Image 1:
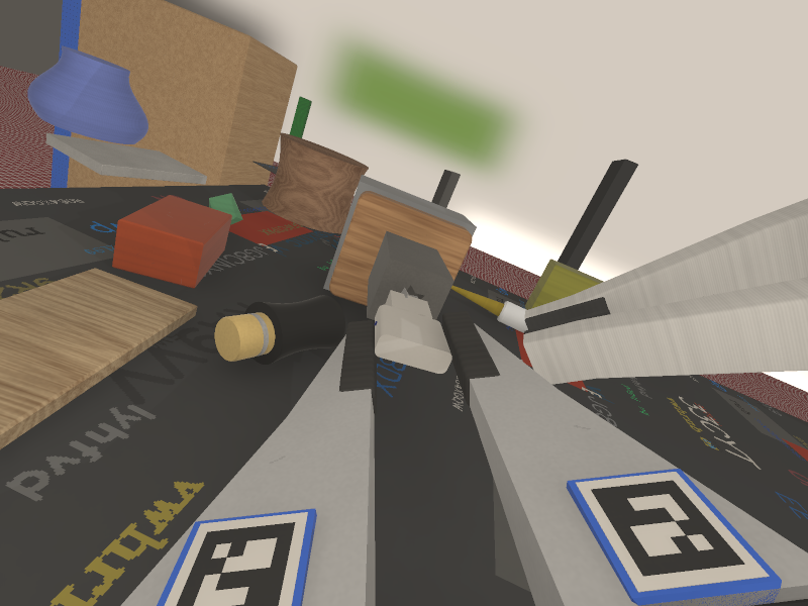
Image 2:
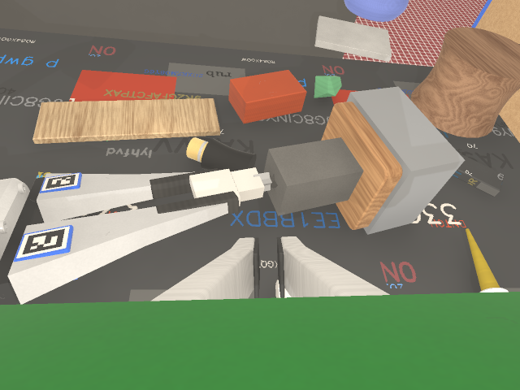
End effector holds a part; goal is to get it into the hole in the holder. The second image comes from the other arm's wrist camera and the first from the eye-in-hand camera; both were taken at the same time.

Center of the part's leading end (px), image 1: (404,300)
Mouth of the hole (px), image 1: (409,299)
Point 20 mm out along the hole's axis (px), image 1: (415,323)
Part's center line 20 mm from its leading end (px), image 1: (408,324)
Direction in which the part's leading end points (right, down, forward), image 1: [-0.07, -0.39, 0.92]
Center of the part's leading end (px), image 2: (268,180)
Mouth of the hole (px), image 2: (273,182)
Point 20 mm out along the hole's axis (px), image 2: (235,190)
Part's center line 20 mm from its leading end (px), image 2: (231,187)
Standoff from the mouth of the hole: 1.6 mm
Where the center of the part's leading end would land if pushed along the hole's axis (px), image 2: (271,179)
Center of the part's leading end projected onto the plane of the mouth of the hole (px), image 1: (403,298)
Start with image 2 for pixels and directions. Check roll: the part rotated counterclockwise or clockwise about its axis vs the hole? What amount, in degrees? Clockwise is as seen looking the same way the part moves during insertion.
1.3° counterclockwise
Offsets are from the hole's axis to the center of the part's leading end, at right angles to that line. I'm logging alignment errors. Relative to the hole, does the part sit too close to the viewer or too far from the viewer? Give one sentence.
It sits too far from the viewer.
